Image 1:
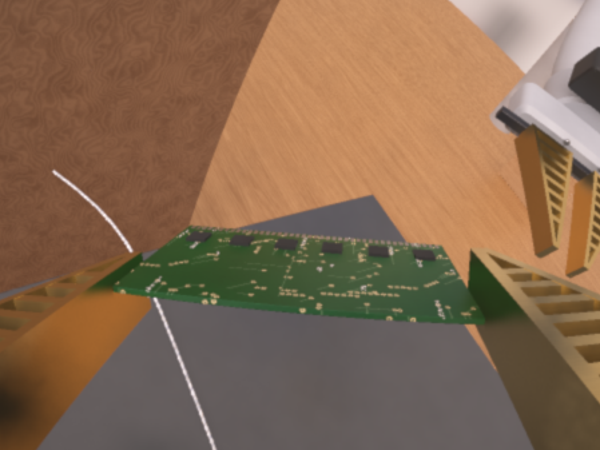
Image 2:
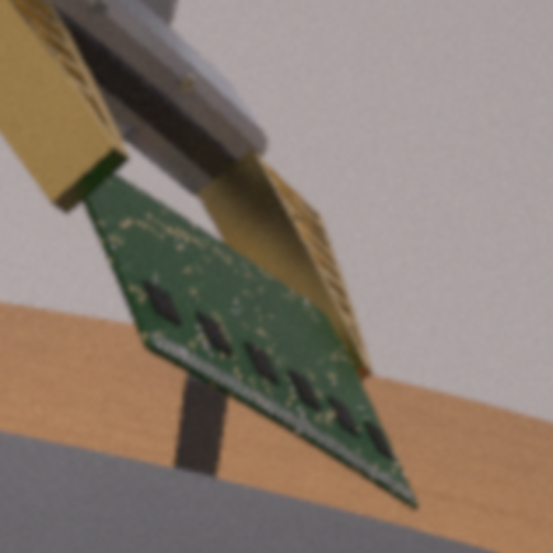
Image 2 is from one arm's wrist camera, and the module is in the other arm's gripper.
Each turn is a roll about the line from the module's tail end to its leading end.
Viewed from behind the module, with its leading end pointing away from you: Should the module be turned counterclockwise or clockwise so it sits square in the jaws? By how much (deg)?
Counterclockwise, 6 degrees
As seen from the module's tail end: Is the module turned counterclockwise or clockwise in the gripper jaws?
Clockwise
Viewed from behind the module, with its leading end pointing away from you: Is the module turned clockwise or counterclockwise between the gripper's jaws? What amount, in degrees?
Clockwise, 6 degrees
